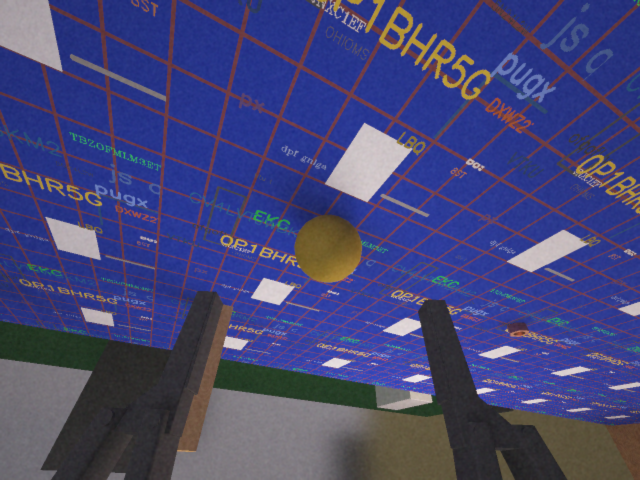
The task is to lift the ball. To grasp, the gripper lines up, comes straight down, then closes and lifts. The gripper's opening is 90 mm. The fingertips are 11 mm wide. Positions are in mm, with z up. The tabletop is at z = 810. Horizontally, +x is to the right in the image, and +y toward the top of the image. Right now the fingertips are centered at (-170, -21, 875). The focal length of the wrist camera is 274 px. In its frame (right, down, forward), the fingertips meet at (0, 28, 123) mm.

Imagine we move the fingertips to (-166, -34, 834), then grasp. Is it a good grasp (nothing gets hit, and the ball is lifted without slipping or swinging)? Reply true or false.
true

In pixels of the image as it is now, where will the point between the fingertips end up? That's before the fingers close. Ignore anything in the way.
(330, 247)

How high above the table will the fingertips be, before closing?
24 mm

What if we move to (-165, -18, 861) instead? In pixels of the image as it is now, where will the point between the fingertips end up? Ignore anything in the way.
(332, 271)

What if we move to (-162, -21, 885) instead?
(339, 324)

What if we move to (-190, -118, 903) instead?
(287, 411)

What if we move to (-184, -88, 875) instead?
(298, 351)
